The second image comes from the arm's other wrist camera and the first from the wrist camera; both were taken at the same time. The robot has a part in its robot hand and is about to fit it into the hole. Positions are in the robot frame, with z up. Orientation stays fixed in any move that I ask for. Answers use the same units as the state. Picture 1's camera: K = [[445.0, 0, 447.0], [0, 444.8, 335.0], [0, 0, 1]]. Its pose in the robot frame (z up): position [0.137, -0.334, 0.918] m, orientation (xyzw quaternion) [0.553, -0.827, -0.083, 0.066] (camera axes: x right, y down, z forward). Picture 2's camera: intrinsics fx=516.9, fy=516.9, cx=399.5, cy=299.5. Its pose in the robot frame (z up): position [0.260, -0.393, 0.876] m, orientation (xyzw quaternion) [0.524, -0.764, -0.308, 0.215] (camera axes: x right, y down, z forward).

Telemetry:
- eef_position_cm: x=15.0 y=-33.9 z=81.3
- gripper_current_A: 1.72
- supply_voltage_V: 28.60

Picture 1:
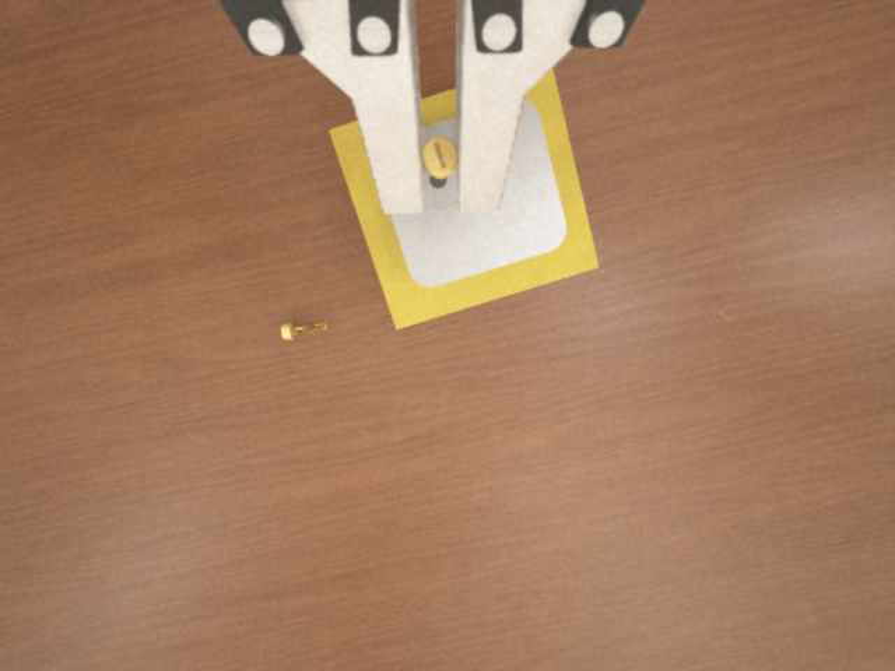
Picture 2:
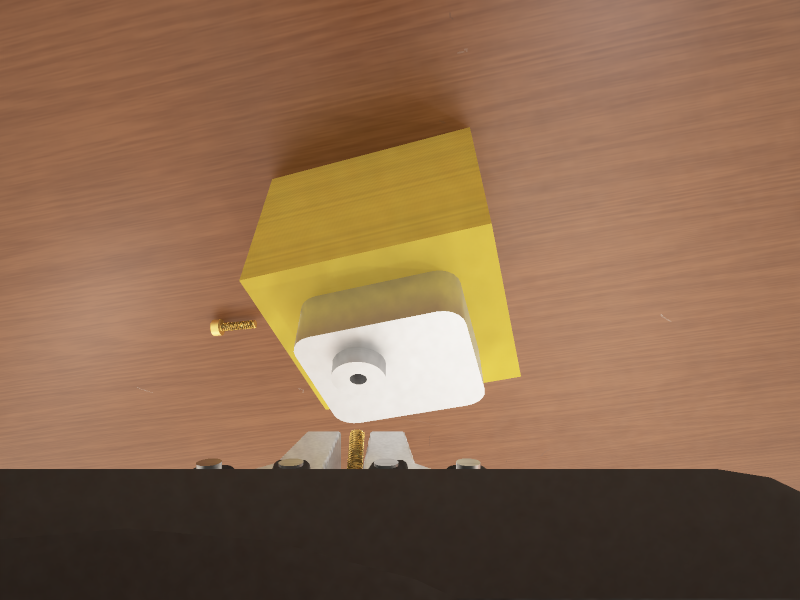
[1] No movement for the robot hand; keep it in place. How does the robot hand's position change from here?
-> x=0.0 y=0.0 z=0.0

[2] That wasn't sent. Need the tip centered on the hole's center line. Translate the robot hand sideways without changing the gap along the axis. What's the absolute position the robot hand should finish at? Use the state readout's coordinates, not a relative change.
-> x=15.0 y=-33.9 z=81.3
